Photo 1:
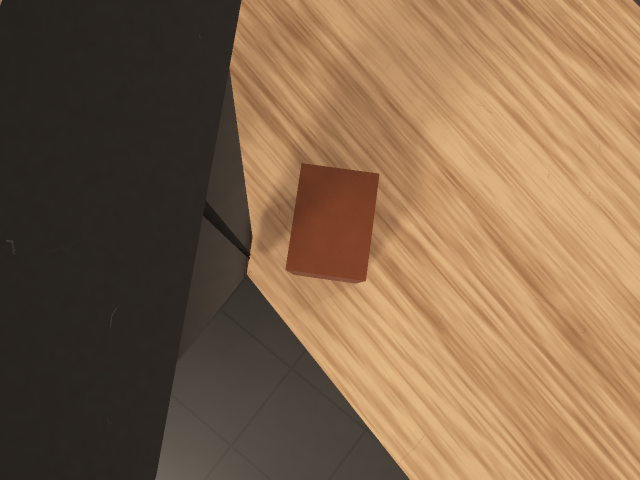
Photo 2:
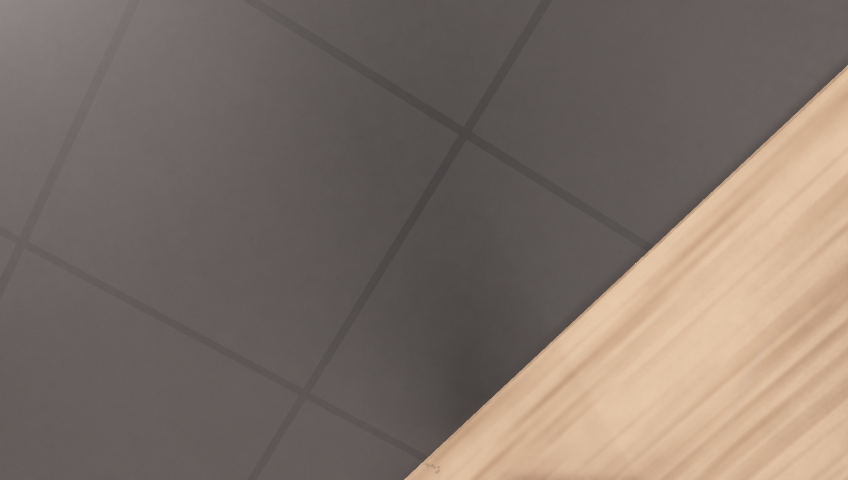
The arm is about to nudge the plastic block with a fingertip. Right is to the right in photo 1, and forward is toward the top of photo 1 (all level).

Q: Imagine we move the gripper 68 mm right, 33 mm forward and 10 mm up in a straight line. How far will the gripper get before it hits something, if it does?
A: About 22 mm
